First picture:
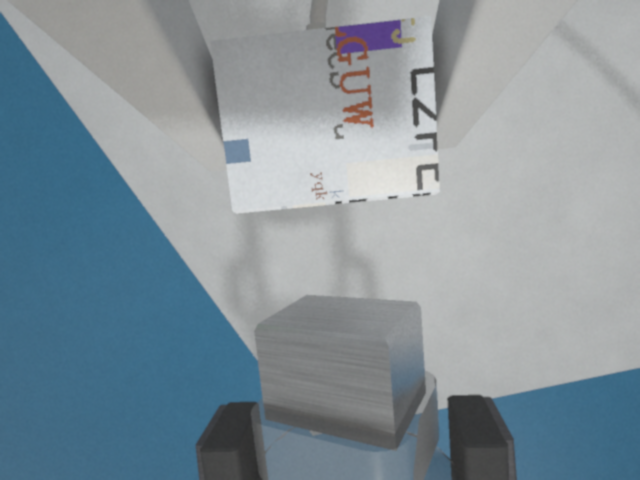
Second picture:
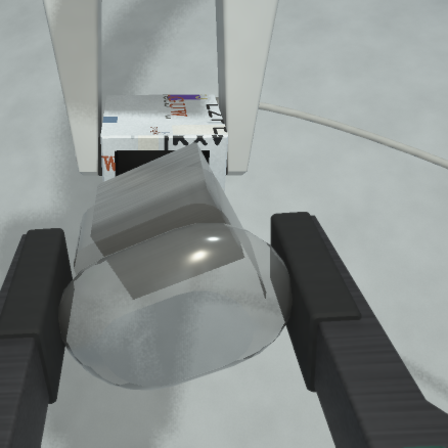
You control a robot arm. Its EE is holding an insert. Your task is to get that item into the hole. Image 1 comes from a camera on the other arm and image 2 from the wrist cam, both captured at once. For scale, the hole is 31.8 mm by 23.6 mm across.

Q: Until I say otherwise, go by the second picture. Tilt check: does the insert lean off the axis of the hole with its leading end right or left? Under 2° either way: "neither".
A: neither
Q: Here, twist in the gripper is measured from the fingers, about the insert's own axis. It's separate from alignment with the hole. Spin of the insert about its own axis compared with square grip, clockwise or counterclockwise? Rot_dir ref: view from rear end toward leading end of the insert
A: counterclockwise
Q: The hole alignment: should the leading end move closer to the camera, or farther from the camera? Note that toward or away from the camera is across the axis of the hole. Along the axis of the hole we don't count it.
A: farther
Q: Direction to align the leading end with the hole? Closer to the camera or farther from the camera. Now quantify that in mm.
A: farther, 12.6 mm
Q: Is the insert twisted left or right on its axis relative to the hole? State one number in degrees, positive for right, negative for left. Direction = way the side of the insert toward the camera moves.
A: -27
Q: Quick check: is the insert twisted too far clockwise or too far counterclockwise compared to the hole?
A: counterclockwise
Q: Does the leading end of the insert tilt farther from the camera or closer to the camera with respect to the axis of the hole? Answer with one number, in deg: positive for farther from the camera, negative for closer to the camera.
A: 0
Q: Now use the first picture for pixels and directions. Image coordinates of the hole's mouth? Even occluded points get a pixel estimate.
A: (331, 199)
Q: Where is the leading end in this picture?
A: (339, 312)
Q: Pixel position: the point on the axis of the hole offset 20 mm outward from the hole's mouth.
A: (338, 278)
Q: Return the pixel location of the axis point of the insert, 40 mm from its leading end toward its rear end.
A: (353, 472)
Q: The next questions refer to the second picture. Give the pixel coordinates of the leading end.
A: (163, 191)
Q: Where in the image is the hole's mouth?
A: (161, 180)
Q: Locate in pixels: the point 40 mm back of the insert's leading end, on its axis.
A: (172, 305)
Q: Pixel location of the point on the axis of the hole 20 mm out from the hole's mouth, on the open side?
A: (164, 218)
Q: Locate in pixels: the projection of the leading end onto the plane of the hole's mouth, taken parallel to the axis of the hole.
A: (160, 148)
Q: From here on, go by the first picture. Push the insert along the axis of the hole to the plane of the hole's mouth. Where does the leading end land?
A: (328, 203)
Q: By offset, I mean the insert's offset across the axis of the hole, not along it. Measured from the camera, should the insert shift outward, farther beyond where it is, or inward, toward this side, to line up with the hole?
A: Outward
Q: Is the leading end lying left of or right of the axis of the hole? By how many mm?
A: left, 0.7 mm
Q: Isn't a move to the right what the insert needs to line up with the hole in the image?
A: Yes
